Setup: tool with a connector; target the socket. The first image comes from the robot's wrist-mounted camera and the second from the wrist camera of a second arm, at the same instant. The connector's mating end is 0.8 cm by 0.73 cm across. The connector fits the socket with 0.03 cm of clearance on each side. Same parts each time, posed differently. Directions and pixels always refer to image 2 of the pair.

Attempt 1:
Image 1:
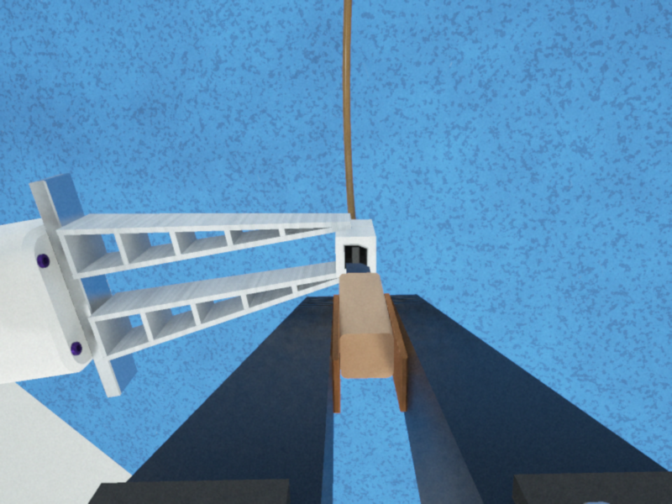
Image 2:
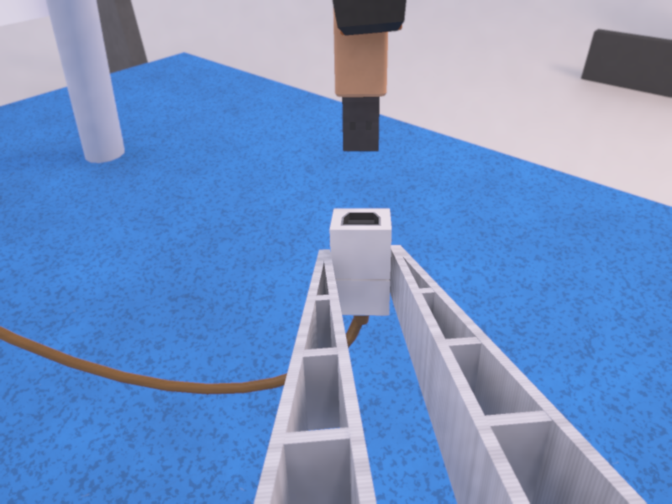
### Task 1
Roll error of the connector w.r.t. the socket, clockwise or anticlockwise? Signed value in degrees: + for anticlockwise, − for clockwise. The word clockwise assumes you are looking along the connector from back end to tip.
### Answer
0.0
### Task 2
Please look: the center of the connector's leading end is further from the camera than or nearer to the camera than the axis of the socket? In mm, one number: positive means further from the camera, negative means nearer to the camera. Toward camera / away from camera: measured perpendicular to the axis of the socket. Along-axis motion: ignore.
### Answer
0
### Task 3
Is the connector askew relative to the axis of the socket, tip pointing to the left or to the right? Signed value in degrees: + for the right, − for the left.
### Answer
-0.2
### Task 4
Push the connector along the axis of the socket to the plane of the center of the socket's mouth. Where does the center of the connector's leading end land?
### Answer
(361, 218)
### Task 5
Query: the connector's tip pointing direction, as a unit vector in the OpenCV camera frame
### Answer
[0.02, 0.90, 0.44]

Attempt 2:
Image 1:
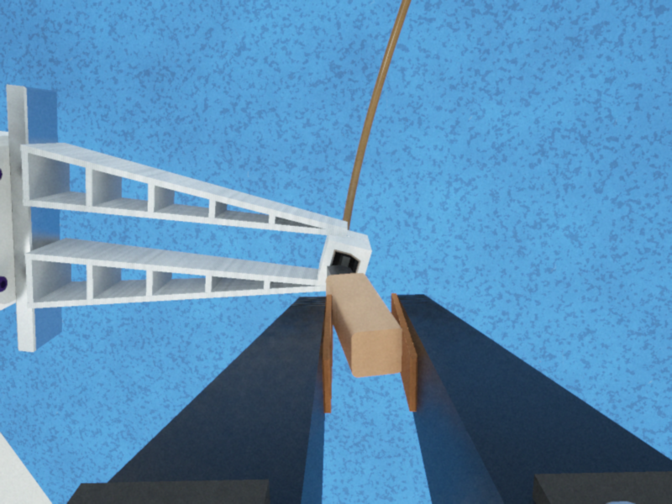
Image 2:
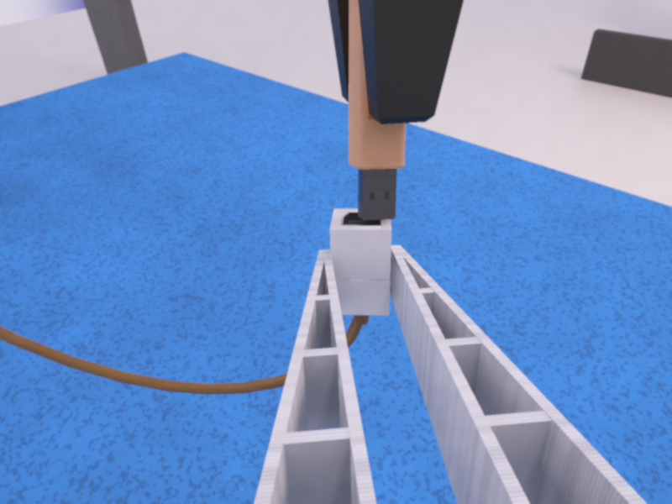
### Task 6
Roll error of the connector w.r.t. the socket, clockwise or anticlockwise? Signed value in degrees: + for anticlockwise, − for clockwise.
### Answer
16.2
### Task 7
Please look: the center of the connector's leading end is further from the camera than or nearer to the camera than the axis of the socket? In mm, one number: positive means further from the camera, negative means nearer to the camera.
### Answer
-1
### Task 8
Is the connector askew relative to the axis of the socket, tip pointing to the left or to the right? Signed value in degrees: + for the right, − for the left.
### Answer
-0.5
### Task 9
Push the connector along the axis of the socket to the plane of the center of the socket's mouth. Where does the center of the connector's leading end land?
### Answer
(374, 220)
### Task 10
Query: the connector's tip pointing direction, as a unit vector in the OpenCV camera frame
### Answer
[0.00, 0.96, 0.27]
